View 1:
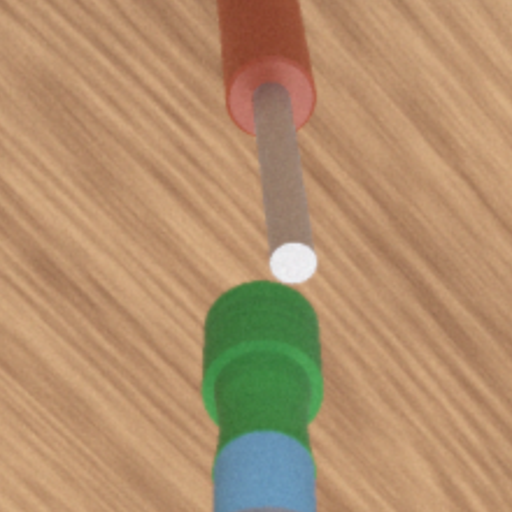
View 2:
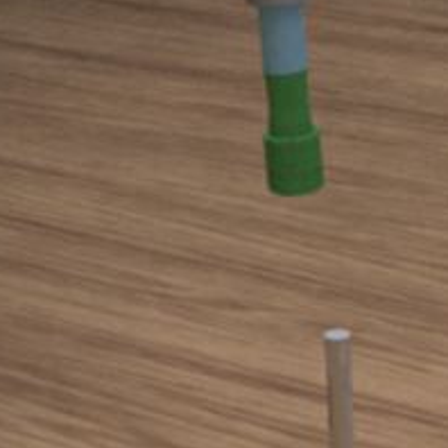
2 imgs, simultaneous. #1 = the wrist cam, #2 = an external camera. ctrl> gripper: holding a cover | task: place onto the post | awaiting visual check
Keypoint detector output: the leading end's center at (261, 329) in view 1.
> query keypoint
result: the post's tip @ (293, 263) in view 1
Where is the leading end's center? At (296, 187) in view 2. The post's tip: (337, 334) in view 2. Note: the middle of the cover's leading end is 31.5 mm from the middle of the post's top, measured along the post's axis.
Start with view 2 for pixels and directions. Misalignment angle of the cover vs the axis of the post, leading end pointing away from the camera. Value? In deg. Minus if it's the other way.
0

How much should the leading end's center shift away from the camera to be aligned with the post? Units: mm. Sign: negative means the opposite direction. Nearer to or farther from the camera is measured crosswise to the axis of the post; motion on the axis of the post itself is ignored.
-7.8

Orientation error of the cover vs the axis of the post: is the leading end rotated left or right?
Right

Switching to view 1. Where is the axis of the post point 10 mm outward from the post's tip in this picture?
(298, 303)

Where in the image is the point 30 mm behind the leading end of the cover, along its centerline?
(264, 493)

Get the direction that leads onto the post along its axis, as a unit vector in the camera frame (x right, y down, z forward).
[-0.05, -0.47, 0.88]

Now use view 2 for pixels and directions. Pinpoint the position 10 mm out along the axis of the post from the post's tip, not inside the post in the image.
(335, 291)

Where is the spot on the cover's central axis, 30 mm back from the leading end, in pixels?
(283, 52)

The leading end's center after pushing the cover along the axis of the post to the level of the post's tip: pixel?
(303, 322)

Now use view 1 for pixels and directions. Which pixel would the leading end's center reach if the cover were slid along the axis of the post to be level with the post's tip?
(248, 197)

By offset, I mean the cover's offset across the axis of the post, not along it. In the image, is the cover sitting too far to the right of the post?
No

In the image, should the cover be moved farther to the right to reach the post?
Yes
